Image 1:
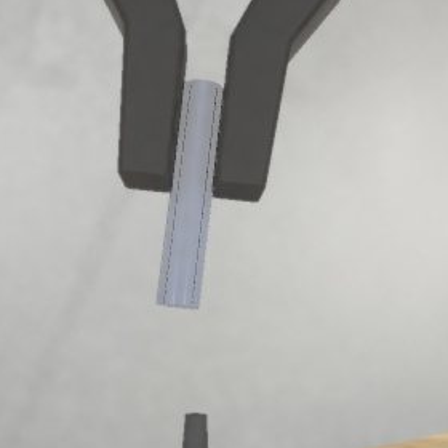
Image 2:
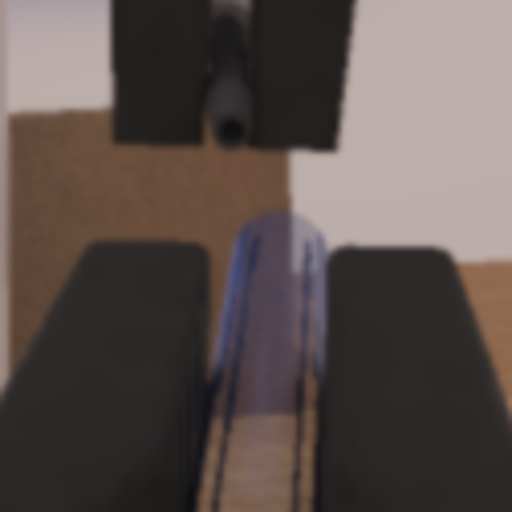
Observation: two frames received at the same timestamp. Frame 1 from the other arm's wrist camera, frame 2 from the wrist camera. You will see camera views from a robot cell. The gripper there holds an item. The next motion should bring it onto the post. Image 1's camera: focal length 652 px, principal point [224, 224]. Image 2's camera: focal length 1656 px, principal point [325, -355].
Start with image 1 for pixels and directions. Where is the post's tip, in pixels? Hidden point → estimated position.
[196, 414]

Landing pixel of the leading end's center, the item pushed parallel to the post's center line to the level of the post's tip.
[174, 411]

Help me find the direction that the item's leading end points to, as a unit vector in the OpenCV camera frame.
[-0.11, 0.98, -0.17]

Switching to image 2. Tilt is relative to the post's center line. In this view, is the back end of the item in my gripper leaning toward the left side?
Yes

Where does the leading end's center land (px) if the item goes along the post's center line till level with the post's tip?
[270, 175]

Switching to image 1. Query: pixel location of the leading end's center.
[177, 307]

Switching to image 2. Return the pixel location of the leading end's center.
[280, 255]

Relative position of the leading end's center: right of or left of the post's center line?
right

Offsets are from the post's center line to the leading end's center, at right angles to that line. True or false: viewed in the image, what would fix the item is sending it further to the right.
False

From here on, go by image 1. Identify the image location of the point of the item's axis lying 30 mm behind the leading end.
[198, 128]

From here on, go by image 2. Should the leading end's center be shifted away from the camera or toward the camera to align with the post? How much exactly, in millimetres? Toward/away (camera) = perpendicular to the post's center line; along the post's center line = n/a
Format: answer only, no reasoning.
toward, 4.1 mm

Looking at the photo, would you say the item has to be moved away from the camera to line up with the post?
No

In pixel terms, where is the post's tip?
[231, 131]

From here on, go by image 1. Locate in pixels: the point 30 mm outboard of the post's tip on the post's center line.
[200, 218]

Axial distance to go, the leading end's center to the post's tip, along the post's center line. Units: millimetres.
16.1 mm

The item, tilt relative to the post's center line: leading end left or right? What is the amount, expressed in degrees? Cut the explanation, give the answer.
left, 5°

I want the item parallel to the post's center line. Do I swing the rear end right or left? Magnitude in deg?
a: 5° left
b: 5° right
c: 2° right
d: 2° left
a
